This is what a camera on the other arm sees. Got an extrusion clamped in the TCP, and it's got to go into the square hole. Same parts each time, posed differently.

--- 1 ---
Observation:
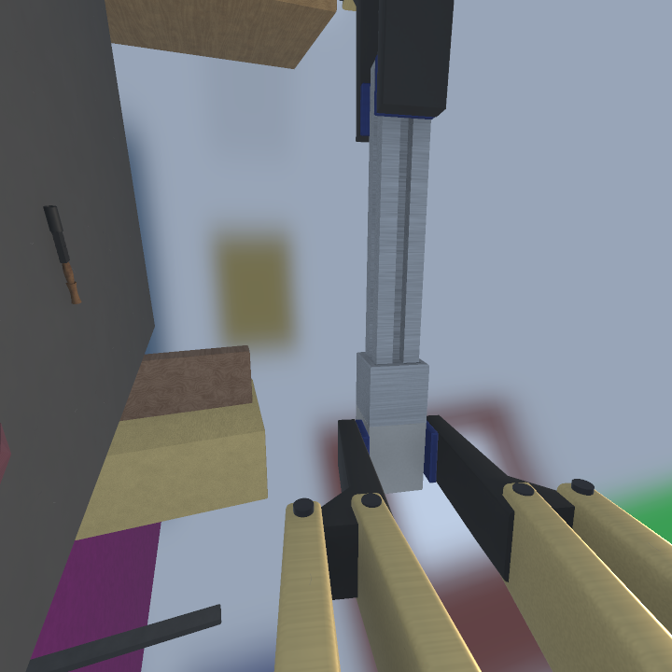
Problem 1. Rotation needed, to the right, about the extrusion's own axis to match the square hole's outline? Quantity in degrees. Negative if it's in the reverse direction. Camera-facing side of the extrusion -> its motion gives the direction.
0

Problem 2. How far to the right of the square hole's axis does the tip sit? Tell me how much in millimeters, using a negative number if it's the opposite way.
0.0

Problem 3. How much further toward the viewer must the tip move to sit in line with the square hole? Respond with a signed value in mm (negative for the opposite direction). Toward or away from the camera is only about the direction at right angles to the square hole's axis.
0.0

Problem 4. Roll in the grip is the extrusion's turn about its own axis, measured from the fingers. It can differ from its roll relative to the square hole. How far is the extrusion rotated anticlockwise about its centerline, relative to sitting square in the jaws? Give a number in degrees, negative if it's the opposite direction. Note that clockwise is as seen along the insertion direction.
0

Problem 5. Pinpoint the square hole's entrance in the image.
(390, 357)

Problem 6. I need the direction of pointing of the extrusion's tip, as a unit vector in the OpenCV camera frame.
[0.00, 0.98, 0.21]

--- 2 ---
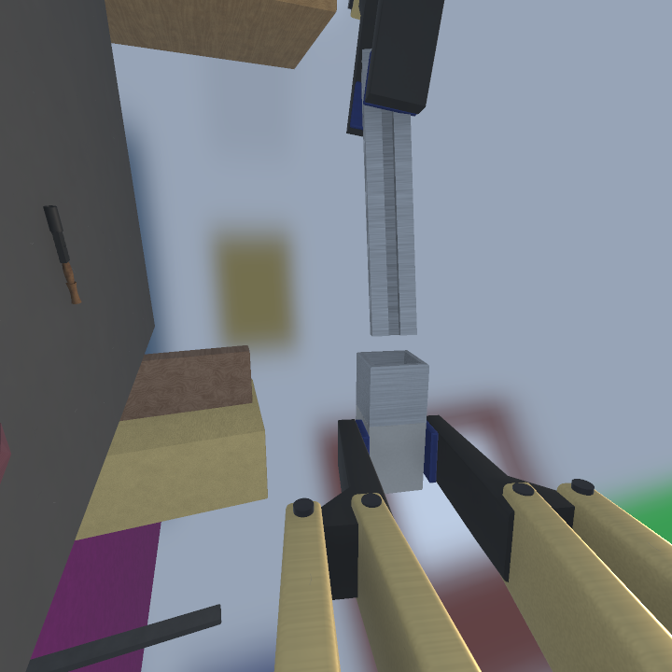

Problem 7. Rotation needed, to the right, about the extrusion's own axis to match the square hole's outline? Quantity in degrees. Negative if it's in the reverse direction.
12

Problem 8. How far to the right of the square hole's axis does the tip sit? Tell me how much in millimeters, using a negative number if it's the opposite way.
0.2

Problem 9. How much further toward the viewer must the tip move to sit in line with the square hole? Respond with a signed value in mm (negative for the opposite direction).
2.1

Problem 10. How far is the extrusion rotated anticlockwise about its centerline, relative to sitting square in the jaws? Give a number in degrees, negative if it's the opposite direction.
-12

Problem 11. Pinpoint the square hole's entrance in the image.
(390, 357)

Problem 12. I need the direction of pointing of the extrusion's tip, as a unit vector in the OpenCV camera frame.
[0.04, 1.00, 0.05]

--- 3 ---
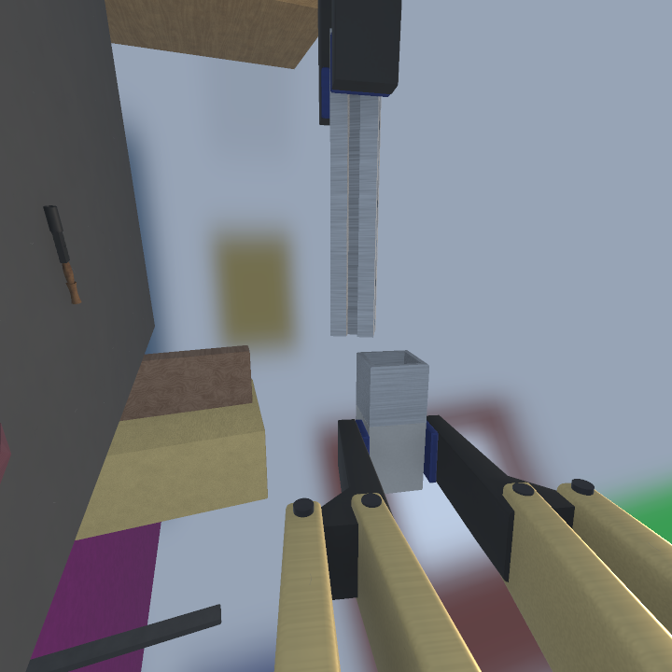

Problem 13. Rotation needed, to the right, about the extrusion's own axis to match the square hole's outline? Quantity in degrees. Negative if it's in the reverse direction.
19

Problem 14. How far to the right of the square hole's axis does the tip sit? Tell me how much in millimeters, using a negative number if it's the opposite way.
-13.5

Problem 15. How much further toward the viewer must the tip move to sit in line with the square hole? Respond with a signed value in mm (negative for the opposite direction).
4.7

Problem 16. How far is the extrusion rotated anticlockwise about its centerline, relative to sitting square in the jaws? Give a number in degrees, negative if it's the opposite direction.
-19

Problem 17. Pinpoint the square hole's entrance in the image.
(390, 357)

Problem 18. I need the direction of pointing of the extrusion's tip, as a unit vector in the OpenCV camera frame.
[0.00, 0.98, 0.21]

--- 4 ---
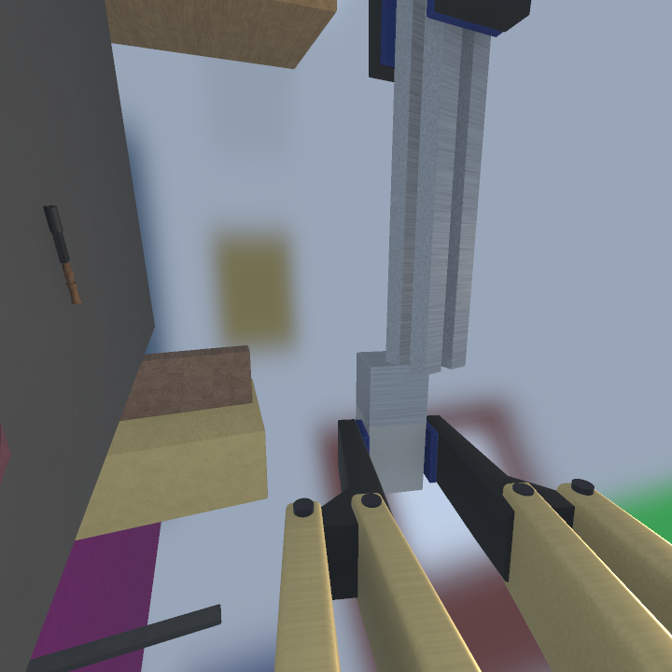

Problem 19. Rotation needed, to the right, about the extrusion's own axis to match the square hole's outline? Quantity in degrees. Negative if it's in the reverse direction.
-23

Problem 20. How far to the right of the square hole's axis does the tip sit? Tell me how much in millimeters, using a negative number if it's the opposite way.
10.3

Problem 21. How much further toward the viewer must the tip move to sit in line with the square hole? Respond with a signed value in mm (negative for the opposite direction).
-28.4

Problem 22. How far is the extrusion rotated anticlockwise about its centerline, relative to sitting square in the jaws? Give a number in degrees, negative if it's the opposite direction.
11

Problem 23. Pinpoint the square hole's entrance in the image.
(390, 357)

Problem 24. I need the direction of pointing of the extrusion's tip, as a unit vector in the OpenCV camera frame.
[0.00, 0.98, 0.21]

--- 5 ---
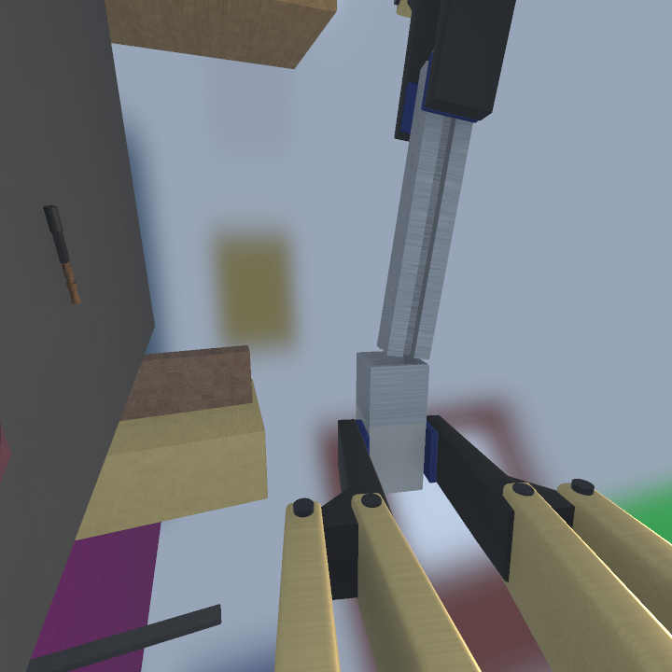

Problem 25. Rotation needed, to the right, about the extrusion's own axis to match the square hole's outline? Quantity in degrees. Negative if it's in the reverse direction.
3

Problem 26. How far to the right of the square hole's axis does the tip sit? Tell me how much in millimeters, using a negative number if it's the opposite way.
3.8

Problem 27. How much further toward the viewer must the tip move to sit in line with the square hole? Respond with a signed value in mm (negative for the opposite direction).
1.2

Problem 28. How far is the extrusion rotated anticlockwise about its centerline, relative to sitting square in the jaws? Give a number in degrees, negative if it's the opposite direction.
-3

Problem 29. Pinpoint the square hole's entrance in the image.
(390, 357)

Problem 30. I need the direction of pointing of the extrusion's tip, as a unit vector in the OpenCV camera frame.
[-0.14, 0.98, 0.17]

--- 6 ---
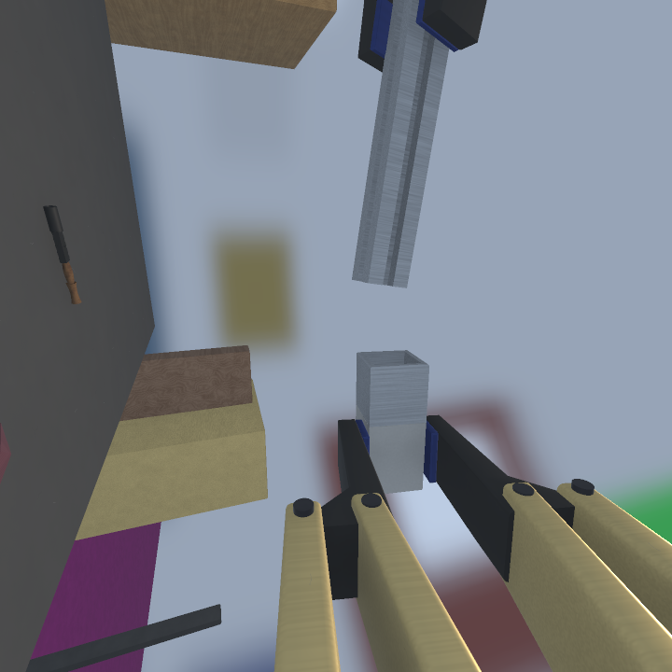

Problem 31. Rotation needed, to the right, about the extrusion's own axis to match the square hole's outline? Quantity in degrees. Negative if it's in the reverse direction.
-9

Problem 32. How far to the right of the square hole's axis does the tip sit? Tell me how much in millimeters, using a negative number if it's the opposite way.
-5.2

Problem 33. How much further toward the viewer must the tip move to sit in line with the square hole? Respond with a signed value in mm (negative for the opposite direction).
6.0

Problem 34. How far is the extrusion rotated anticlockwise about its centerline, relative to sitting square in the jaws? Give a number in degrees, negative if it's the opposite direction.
-17

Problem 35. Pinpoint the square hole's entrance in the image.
(390, 357)

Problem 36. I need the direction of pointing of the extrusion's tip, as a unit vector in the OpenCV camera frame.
[-0.14, 0.97, 0.18]

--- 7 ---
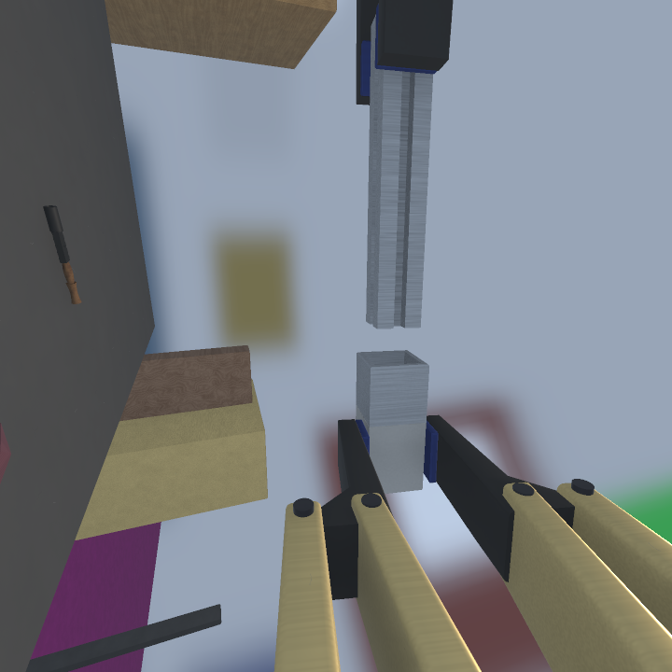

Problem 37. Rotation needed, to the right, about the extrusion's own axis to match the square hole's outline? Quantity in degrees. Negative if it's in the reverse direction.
0

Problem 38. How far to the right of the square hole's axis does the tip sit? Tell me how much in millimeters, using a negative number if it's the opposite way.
0.0

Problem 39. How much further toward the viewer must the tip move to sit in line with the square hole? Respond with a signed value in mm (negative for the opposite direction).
0.0

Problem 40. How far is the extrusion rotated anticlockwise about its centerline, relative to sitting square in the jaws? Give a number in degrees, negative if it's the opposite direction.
0

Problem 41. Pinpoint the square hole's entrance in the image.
(390, 357)

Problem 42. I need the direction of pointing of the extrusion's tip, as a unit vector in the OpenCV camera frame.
[0.00, 0.98, 0.21]

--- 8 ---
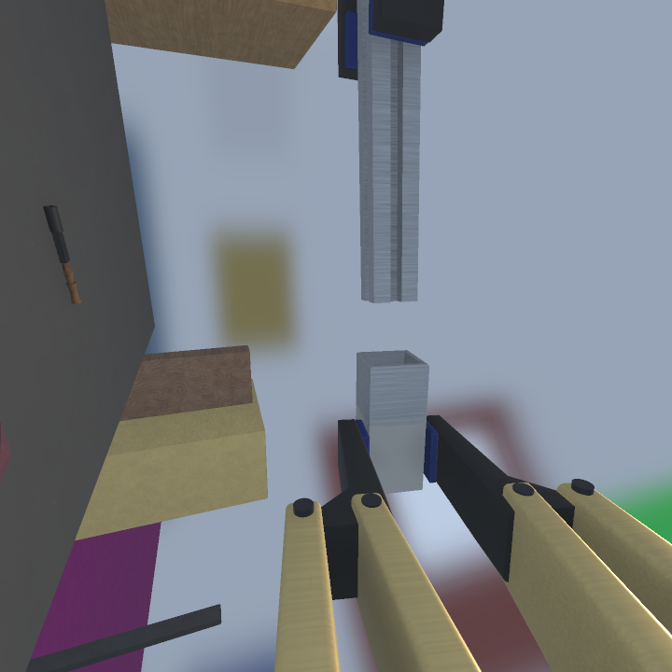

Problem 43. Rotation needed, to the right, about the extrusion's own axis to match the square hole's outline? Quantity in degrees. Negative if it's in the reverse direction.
-2

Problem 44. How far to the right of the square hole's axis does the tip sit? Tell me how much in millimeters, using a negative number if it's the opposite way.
-1.6

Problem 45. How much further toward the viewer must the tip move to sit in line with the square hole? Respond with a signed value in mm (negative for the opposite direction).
-0.5

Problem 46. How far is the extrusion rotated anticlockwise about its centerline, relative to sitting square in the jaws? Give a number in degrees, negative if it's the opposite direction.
-7

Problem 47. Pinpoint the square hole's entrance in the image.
(390, 357)

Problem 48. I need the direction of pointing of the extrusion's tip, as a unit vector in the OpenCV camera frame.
[0.03, 0.98, 0.18]
